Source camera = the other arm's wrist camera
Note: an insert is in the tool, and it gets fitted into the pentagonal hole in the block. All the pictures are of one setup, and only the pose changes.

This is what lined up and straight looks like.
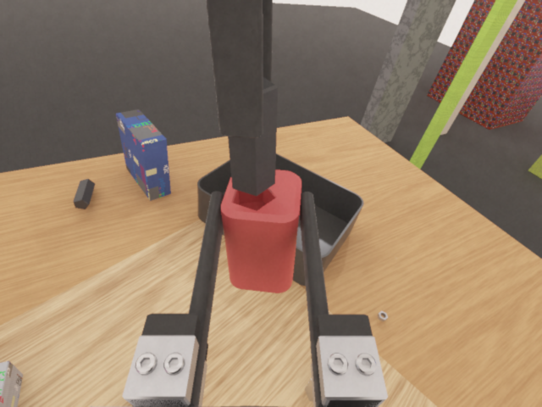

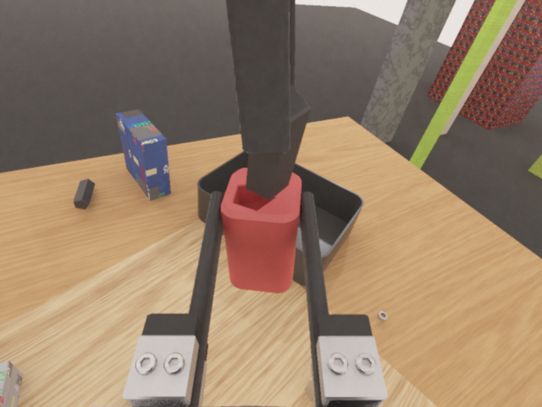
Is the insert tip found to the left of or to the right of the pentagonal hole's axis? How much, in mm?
5.7 mm right
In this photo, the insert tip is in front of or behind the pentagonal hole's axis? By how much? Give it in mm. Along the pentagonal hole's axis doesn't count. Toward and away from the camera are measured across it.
2.2 mm in front
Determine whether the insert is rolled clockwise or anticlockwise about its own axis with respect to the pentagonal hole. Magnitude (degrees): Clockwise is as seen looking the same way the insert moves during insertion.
0 degrees
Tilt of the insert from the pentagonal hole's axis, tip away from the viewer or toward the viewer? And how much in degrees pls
17 degrees away
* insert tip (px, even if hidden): [265, 182]
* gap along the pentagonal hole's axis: 9.1 mm

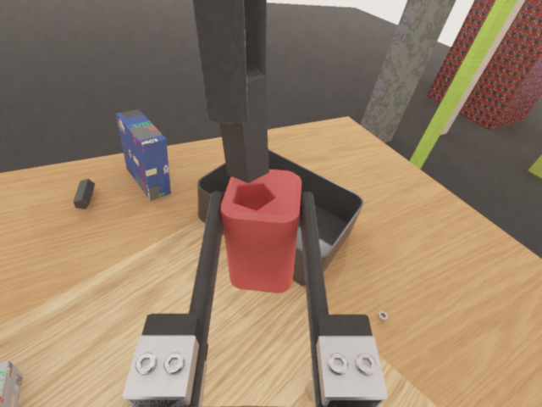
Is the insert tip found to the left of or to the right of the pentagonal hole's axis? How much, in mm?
1.9 mm left
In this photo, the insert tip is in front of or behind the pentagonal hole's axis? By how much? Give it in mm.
7.3 mm behind
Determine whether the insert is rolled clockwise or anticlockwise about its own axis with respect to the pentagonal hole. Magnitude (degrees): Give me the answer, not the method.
8 degrees clockwise
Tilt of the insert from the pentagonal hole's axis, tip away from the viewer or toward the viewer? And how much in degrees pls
0 degrees
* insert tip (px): [248, 171]
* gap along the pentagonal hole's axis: 8.1 mm

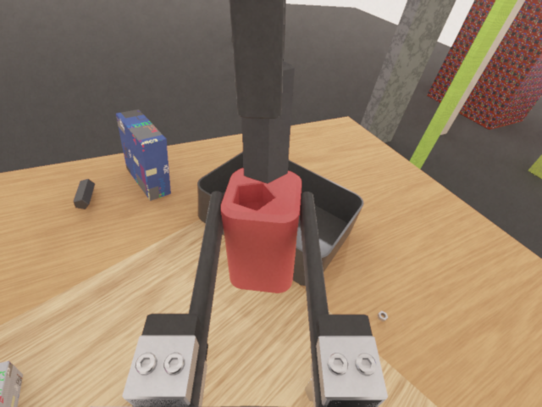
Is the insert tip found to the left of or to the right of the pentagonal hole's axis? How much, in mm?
5.3 mm right
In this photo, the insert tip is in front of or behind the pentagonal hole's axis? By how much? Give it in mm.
0.1 mm behind
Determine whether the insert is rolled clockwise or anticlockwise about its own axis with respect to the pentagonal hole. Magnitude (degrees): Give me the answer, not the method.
4 degrees clockwise
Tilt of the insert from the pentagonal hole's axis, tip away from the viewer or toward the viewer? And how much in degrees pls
5 degrees toward
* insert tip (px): [264, 172]
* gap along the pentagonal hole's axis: 12.5 mm

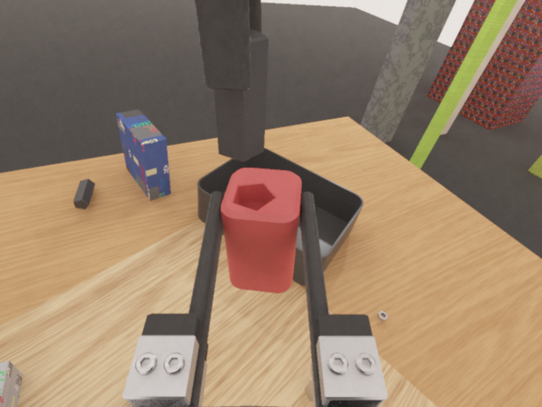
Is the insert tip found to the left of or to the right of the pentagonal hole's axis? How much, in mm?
4.6 mm left
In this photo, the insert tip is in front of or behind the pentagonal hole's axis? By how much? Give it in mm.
3.9 mm behind
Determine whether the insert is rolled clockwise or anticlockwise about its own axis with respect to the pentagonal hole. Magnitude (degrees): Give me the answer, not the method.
0 degrees
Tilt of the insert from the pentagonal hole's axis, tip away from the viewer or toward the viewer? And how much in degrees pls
1 degree toward
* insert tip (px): [240, 150]
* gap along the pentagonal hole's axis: 21.6 mm

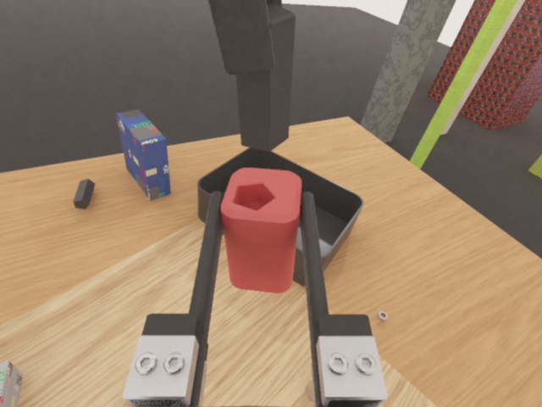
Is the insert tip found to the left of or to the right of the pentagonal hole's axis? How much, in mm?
4.6 mm right
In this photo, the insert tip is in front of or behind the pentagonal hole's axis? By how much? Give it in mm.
0.9 mm in front
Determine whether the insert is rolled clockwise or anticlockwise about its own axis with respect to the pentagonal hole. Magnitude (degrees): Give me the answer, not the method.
4 degrees anticlockwise
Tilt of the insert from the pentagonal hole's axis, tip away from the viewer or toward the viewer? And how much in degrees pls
4 degrees away
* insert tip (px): [263, 139]
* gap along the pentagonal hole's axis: 29.6 mm

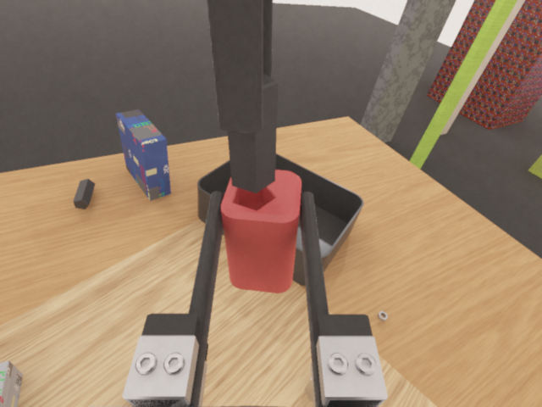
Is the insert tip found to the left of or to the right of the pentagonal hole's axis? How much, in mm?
0.1 mm left
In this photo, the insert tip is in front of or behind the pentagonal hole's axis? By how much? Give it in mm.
0.0 mm
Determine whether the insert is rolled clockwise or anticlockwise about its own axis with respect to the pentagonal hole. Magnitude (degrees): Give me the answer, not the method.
0 degrees
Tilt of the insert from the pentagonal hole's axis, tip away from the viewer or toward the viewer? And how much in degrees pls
0 degrees
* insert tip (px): [252, 180]
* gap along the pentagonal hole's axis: 8.2 mm

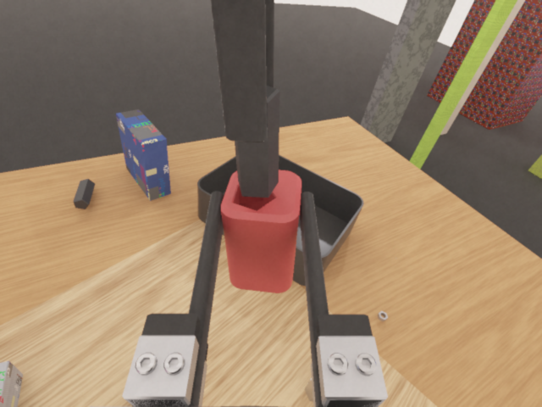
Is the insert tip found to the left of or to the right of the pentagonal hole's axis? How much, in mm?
2.0 mm right
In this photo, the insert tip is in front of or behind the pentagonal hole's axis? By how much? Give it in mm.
2.0 mm behind
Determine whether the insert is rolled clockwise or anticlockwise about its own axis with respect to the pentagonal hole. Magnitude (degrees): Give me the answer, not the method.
20 degrees anticlockwise
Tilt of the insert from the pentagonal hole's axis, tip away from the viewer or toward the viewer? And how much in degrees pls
0 degrees
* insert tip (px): [257, 187]
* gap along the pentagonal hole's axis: 3.1 mm
